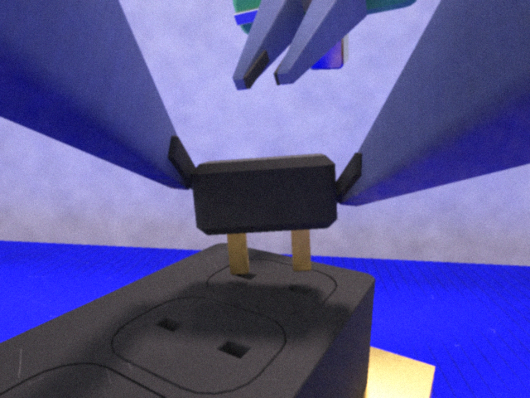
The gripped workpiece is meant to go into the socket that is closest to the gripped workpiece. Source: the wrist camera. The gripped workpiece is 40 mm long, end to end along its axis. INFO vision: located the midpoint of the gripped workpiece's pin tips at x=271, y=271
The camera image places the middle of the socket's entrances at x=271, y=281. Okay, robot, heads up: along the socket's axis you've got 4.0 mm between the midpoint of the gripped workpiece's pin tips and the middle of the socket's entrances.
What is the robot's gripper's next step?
Tilt the gripped workpiece's top 5 deg right and 3 deg to the near side, pivoting on its lower end. Turn it 28 deg clockwise, as seen from its top. Then guide it straight in.
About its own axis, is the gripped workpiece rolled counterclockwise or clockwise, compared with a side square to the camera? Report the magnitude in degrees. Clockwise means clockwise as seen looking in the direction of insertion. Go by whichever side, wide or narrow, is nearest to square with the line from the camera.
3 deg clockwise
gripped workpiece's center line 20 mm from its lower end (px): x=267, y=216
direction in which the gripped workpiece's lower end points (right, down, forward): [0.07, 0.98, 0.16]
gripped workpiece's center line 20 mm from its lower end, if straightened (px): x=271, y=216
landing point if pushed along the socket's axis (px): x=270, y=281
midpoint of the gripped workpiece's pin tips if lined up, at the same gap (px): x=271, y=271
